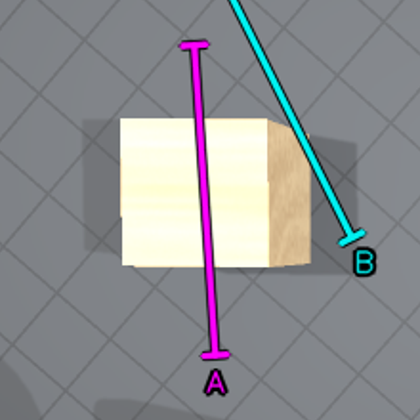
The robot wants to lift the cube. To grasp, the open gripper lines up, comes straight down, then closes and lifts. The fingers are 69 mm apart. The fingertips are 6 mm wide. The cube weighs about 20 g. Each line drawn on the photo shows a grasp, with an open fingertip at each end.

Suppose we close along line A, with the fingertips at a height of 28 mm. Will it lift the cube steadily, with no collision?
Yes.
